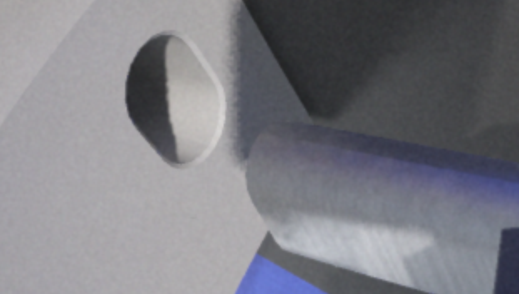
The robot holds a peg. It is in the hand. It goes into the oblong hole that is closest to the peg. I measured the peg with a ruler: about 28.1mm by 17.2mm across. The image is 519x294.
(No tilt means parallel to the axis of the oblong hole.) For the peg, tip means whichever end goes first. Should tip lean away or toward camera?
toward
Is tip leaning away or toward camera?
away
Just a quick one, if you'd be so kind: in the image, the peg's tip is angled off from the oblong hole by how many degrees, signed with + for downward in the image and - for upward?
+2°
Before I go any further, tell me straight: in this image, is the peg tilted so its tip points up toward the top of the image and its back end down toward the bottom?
No
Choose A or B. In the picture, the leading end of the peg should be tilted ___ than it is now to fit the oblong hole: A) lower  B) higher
B
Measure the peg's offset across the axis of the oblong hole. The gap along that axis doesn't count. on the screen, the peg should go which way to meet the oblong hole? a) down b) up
b
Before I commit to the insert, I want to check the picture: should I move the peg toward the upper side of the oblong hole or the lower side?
Move it toward the upper side in the picture.
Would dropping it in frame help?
No
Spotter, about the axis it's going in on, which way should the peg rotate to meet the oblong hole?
Counterclockwise
